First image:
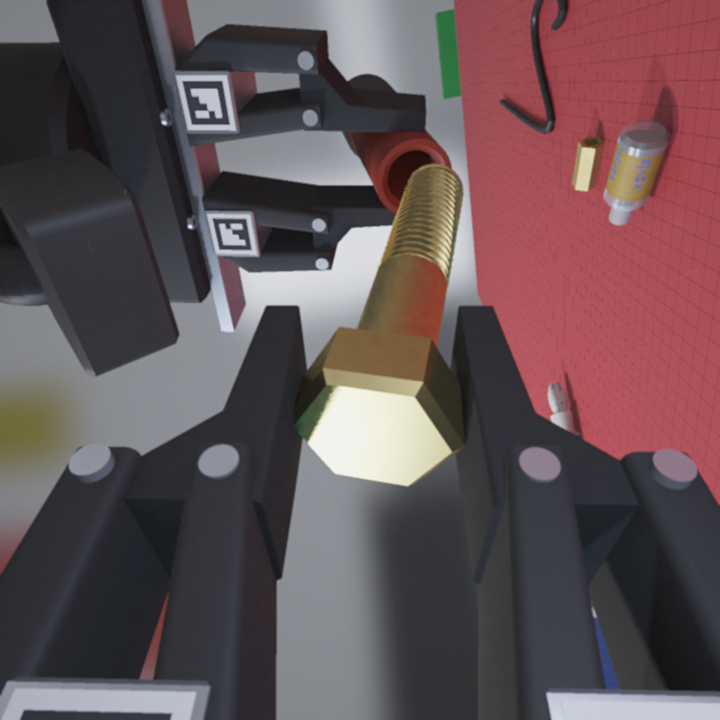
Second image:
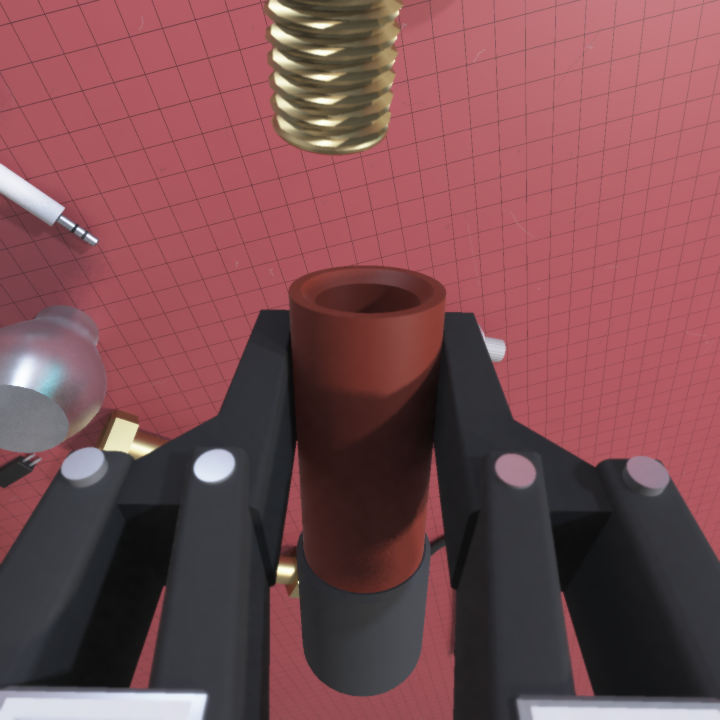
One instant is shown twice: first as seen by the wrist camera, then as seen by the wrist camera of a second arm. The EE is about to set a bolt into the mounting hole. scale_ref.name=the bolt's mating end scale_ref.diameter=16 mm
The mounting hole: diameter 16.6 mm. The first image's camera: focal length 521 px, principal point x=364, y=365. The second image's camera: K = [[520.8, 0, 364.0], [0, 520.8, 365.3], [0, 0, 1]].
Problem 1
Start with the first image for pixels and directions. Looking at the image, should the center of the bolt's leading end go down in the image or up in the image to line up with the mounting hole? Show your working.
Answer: Tip at x=435, y=191, mounting hole at x=414, y=179
Gap along the axis ≈ 22.7 mm
Pushed straight in, it lands at x=414, y=162
Its miss has a component of 16.9 px up in the image
Scale that way ≈ 3.26 px/mm
Offset = 16.9 / 3.26 = 5.2 mm
Answer: down
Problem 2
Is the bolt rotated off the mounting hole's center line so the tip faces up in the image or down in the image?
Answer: up
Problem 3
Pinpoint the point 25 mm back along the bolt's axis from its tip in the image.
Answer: x=423, y=237
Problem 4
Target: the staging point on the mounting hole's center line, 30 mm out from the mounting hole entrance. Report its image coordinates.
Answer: x=442, y=220
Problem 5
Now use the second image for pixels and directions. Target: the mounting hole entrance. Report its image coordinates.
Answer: x=367, y=288
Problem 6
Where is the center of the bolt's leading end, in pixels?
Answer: x=331, y=127
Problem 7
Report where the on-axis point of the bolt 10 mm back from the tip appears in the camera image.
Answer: x=332, y=45
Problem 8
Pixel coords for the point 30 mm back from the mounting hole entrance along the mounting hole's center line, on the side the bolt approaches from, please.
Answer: x=370, y=65
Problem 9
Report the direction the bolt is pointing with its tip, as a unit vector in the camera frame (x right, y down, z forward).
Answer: [-0.07, 0.64, 0.77]
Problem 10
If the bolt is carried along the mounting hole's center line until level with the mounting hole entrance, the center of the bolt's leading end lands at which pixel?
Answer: x=333, y=288
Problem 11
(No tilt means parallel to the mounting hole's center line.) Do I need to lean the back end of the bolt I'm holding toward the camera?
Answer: No.
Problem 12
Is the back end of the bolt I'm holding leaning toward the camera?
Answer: Yes.
